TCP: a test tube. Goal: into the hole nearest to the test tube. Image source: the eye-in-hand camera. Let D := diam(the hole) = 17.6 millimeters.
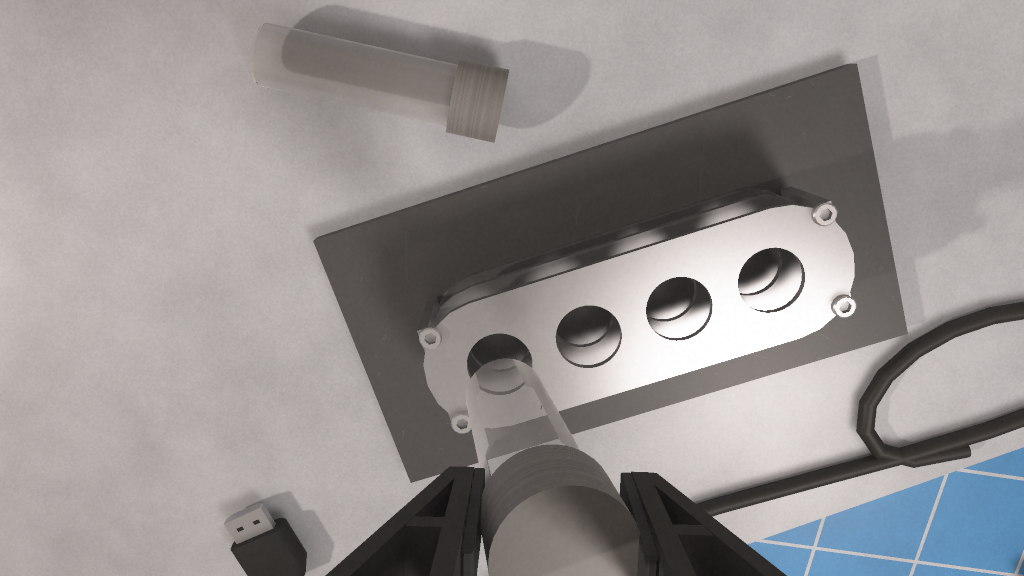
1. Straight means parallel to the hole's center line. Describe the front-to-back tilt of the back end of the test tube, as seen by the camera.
Leaning toward the camera

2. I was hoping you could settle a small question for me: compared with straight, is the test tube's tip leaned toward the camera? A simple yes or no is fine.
No

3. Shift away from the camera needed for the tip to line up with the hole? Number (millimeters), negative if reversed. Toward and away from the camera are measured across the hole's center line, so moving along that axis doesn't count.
7

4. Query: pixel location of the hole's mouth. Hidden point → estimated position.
(499, 364)

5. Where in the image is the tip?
(504, 394)

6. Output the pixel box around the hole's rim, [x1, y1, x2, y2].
[466, 333, 532, 394]

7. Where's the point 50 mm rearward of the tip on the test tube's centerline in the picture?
(543, 498)

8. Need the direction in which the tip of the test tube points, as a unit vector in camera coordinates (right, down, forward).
[-0.13, -0.17, 0.98]

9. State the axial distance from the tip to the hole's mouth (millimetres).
36 mm

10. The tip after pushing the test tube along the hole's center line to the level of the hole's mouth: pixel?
(503, 340)
